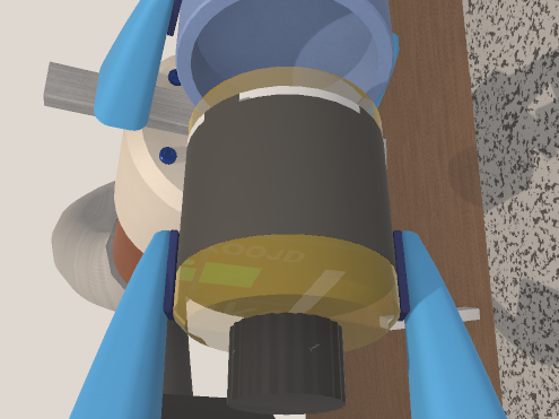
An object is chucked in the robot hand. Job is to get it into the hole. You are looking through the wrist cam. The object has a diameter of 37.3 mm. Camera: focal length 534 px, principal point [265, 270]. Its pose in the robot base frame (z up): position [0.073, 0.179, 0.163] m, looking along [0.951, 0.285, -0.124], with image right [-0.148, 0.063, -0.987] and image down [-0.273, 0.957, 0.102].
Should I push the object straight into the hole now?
Yes. It's lined up and straight, so push it straight in.
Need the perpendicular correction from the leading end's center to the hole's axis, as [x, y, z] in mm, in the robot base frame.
[0.0, 0.0, 0.0]
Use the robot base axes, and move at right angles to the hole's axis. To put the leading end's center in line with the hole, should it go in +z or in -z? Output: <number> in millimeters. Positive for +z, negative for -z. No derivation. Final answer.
0.0
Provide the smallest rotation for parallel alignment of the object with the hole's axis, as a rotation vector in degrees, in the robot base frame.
[0, 0, 0]
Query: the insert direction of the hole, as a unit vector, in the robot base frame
[0.64, -0.75, -0.15]
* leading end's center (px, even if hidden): [284, 130]
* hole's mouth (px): [284, 73]
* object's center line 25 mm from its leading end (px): [285, 243]
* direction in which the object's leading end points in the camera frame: [0.01, -0.91, 0.41]
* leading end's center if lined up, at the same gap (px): [284, 130]
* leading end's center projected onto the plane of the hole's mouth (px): [284, 73]
